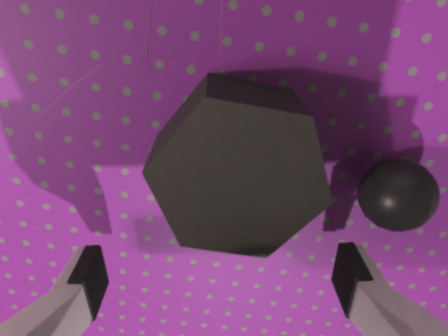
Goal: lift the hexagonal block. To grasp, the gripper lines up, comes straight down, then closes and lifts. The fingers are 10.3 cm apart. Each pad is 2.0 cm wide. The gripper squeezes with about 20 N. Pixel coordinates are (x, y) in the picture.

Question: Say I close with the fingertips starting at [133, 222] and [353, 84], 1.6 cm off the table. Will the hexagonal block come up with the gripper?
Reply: Yes
